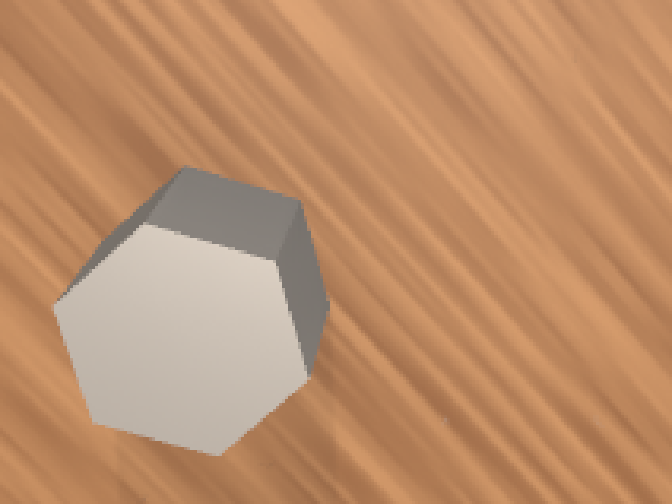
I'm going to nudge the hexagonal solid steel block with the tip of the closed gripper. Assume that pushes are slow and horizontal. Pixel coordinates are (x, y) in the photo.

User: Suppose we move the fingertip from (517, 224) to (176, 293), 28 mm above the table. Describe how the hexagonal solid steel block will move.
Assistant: It slides, and turns counterclockwise by about 30° (seen from above).
